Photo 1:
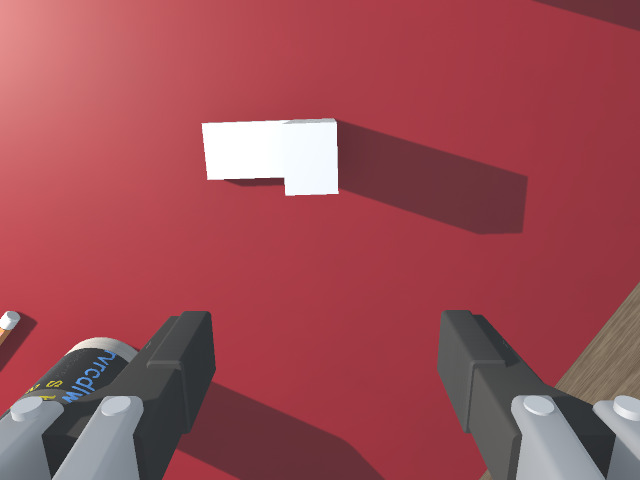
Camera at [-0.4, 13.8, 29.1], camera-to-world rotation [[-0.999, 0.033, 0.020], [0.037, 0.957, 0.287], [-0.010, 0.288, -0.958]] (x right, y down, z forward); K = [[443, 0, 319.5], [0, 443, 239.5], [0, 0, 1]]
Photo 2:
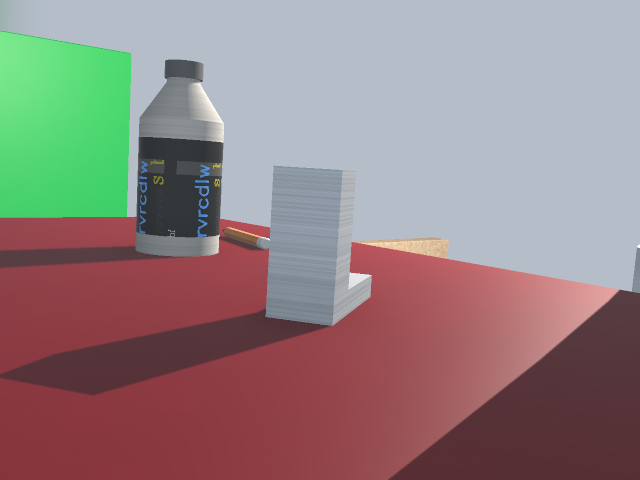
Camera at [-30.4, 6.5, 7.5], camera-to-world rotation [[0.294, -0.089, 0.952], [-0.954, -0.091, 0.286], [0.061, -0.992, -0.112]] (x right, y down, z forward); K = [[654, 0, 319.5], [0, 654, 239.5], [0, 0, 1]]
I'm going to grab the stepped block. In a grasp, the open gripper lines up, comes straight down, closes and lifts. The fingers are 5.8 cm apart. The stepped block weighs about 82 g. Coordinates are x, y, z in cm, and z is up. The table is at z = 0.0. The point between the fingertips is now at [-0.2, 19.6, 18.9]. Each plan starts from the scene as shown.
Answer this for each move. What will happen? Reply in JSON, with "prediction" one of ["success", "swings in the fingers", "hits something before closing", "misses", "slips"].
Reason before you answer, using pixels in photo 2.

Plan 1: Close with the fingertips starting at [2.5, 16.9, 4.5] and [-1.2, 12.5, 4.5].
Open fingertips: [311, 222] and [378, 235]
Their height above the table: 4.5 cm
Way in: clear.
The fingers overlap it by 2.9 cm from their tips.
They meet a corner or a slope.
That's too steep for friction to hold.
Answer: {"prediction": "slips"}

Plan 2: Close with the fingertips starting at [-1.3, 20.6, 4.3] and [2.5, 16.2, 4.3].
Open fingertips: [216, 225] and [323, 227]
Their height above the table: 4.3 cm
Way in: clear.
The fingers overlap it by 3.1 cm from their tips.
They meet a corner or a slope.
That's too steep for friction to hold.
Answer: {"prediction": "slips"}
